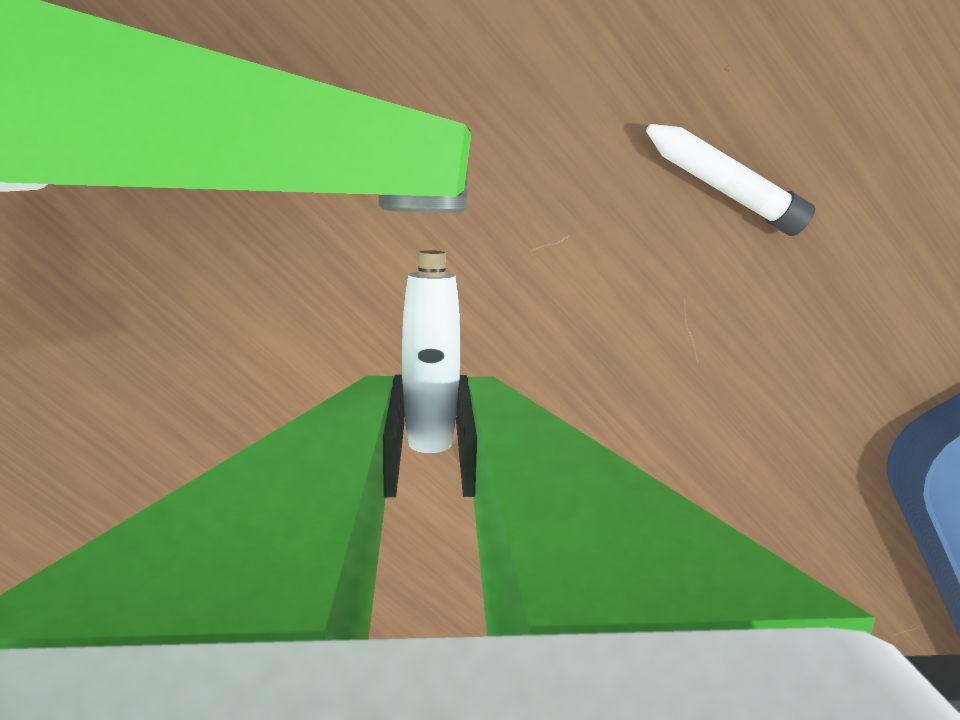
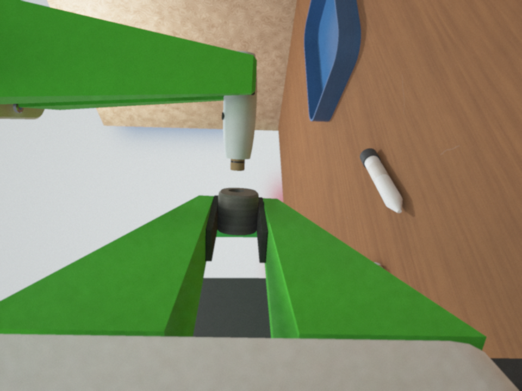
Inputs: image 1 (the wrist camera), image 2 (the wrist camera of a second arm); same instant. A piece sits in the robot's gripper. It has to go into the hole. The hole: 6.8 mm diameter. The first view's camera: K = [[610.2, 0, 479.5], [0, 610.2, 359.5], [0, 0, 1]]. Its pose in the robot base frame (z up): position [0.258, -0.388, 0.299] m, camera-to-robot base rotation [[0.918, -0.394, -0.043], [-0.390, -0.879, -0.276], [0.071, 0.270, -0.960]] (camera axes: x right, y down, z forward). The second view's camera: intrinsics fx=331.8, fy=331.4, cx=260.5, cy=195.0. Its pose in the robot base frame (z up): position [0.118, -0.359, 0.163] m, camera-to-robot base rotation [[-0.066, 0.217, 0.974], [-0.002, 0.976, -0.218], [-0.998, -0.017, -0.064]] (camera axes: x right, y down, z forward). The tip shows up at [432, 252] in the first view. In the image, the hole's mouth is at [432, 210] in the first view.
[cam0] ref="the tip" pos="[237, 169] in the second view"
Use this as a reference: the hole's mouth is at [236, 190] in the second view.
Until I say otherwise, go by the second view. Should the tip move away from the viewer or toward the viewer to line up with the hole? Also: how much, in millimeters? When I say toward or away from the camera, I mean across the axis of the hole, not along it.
0 mm
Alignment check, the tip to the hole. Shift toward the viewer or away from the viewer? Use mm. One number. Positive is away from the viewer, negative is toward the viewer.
0
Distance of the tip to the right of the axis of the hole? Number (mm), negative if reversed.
0
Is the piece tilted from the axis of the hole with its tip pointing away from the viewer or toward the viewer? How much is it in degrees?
0°
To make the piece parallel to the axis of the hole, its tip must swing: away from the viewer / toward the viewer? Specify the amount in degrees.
0°
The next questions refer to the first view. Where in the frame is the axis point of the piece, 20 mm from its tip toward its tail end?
[431, 340]
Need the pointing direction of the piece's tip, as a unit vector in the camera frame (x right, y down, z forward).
[0.03, -0.95, -0.29]
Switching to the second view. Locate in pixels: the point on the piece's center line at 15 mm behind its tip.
[238, 133]
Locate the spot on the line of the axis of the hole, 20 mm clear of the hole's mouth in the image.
[238, 142]
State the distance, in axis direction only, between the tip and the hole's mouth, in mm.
9
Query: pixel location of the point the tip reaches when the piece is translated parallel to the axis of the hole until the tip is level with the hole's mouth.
[236, 190]
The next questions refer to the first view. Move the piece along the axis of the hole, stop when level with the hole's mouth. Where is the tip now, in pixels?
[432, 210]
